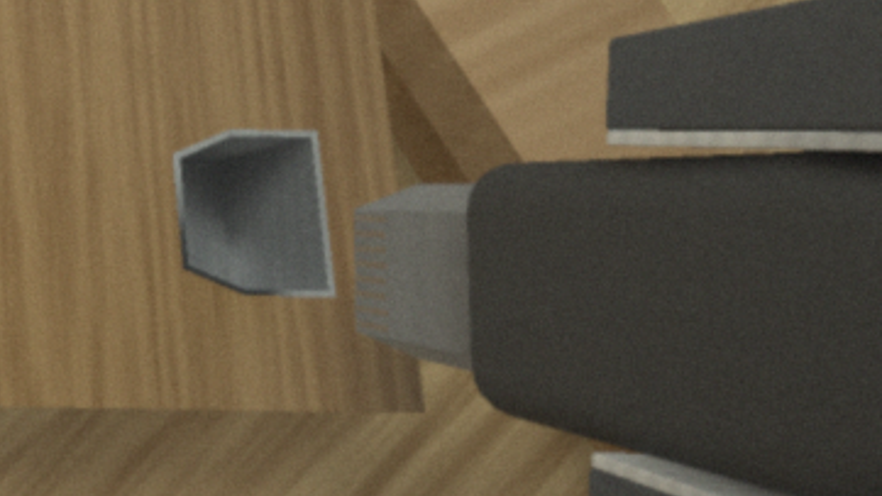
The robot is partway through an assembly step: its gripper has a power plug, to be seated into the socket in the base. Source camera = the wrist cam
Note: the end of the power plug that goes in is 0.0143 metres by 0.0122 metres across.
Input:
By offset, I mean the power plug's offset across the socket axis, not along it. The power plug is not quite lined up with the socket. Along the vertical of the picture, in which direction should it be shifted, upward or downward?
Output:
Upward

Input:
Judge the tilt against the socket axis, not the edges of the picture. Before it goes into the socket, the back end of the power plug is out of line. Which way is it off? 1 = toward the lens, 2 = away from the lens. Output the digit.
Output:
1

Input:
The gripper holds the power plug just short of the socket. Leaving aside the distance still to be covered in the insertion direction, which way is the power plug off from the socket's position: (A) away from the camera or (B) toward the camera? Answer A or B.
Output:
A

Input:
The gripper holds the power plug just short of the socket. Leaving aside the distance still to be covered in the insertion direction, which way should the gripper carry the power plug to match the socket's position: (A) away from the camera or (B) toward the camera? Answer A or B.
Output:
B

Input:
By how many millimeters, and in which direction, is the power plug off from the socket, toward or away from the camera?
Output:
4.9 mm away from the camera

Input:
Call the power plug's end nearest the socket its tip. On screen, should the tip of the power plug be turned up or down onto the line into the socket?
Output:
down

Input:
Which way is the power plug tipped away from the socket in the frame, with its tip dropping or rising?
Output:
rising

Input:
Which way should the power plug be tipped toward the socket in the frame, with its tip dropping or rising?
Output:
dropping
